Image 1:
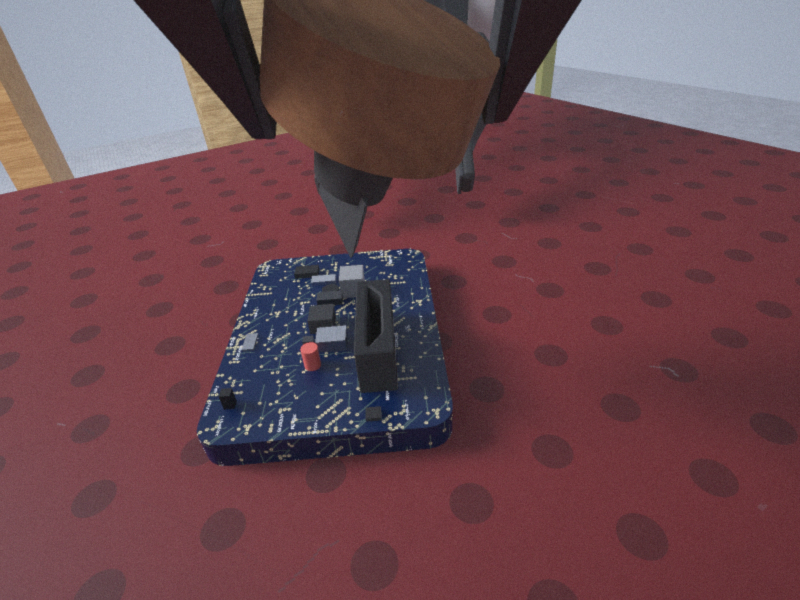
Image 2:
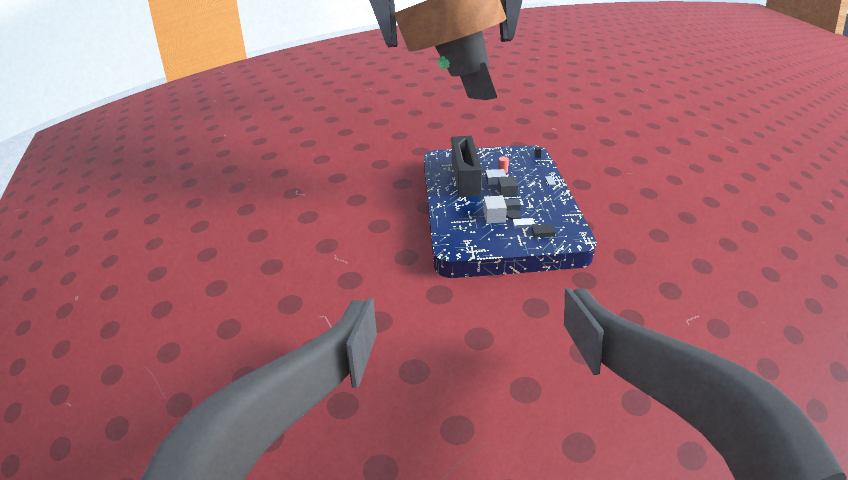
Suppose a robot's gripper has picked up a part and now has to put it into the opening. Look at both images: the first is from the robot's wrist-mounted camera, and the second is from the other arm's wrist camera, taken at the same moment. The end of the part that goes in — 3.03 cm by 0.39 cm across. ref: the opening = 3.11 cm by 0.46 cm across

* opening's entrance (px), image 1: (373, 312)
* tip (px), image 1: (340, 223)
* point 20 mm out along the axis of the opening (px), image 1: (367, 258)
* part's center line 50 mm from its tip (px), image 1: (380, 36)
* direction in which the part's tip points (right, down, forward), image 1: [-0.26, 0.68, 0.68]
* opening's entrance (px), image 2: (465, 151)
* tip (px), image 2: (479, 97)
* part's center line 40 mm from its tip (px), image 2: (451, 21)
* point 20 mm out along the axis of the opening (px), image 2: (465, 116)
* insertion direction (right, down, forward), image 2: [0.04, 0.79, 0.61]
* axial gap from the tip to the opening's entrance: 31.0 mm
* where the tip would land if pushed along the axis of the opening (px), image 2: (478, 152)
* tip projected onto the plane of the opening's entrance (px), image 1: (353, 310)

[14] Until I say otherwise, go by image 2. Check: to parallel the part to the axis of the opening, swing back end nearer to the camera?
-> yes

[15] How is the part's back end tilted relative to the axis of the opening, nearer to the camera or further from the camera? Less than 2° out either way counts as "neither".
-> further

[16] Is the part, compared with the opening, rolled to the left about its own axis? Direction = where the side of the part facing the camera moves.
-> no

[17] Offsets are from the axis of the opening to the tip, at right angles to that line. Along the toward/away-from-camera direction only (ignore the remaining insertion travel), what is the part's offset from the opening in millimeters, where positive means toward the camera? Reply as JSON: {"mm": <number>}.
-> {"mm": 1.0}

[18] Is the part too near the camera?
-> Yes

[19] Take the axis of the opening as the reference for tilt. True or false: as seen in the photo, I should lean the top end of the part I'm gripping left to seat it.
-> False

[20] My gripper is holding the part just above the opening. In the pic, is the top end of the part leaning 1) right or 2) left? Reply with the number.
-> 2
